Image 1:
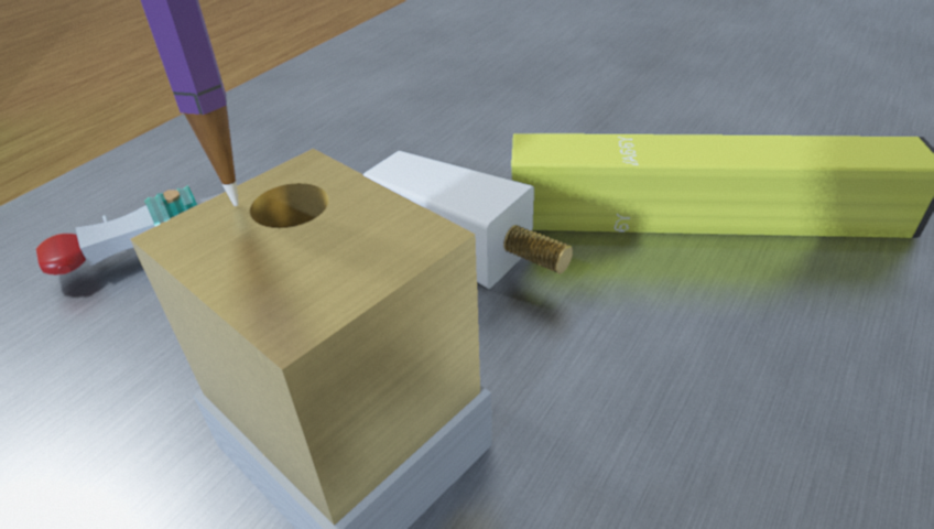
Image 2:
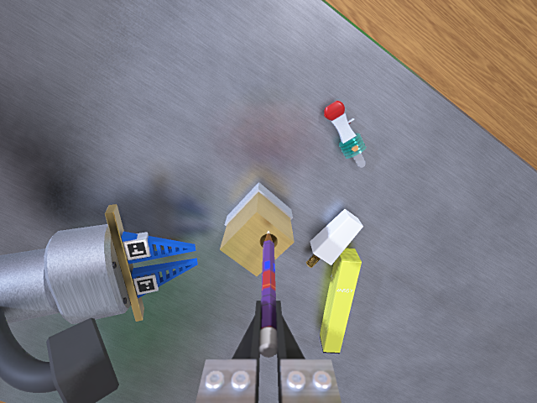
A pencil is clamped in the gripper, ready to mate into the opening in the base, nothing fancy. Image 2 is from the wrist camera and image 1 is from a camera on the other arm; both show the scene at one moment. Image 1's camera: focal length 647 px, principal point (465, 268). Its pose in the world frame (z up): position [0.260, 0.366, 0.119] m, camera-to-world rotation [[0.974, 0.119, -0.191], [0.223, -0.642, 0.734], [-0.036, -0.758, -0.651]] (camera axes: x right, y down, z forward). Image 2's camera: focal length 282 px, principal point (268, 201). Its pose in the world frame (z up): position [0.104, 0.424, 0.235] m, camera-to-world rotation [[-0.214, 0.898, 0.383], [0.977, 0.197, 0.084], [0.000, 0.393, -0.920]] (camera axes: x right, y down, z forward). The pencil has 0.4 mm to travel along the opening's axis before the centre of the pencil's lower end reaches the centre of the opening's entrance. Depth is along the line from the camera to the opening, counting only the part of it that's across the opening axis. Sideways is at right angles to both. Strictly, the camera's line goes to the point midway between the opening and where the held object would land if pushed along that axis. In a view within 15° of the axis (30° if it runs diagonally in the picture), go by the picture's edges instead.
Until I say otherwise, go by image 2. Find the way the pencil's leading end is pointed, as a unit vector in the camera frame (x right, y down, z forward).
[0.00, -0.39, 0.92]
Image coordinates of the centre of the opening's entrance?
(268, 241)
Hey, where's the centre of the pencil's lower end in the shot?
(268, 231)
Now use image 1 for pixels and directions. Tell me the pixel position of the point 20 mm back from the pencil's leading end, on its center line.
(200, 93)
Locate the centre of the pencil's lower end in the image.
(236, 204)
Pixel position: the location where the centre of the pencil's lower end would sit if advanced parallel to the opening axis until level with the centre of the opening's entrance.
(237, 206)
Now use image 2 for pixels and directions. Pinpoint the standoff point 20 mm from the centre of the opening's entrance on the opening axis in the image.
(268, 257)
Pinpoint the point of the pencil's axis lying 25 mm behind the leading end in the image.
(268, 250)
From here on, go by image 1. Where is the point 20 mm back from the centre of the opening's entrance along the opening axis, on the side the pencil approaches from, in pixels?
(261, 94)
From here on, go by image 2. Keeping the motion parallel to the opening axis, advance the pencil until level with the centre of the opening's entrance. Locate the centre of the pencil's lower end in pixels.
(268, 230)
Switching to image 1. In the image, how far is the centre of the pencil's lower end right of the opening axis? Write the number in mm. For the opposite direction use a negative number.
-8.3
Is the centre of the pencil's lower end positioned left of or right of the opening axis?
left
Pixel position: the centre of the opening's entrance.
(289, 204)
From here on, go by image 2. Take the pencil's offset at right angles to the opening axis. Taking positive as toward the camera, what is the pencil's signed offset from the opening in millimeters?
+8.9 mm
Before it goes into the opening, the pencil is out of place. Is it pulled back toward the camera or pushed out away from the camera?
Pulled back
